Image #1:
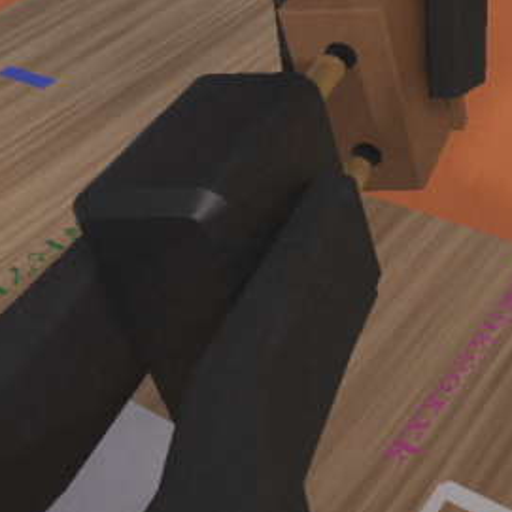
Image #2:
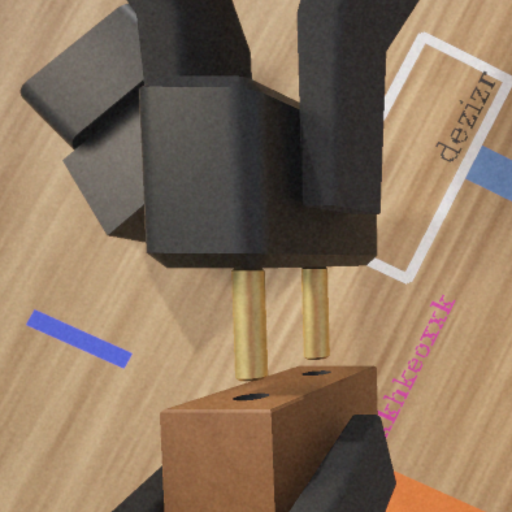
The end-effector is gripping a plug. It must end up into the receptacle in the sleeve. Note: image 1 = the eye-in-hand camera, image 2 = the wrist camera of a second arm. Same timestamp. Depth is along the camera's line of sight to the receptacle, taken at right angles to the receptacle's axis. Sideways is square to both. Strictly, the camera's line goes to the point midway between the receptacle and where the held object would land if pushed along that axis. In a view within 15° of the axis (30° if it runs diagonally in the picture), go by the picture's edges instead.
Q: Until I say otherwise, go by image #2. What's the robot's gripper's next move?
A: It's lined up and straight, so push it straight in.
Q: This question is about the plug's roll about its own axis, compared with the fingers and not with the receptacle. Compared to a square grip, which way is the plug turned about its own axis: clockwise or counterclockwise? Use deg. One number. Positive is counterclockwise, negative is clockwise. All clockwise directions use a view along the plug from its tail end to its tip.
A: 0
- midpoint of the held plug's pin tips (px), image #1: [346, 117]
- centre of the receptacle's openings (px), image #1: [354, 107]
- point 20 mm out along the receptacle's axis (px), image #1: [300, 189]
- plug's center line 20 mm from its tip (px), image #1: [289, 202]
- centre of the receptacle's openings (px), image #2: [286, 383]
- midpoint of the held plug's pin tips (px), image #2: [287, 367]
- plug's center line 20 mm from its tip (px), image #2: [284, 251]
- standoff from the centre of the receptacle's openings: 2.8 mm
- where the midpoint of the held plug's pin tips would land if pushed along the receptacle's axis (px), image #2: [288, 383]
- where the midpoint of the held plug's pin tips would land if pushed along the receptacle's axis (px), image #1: [352, 107]
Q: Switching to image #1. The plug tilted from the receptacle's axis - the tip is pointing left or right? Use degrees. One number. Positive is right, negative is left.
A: 0
